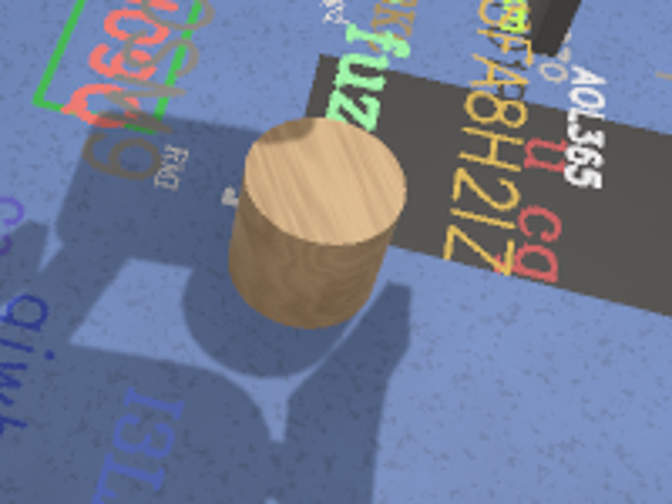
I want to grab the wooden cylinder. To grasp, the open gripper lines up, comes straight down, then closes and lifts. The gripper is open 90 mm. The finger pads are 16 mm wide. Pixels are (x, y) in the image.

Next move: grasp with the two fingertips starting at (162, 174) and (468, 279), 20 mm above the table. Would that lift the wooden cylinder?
Yes.
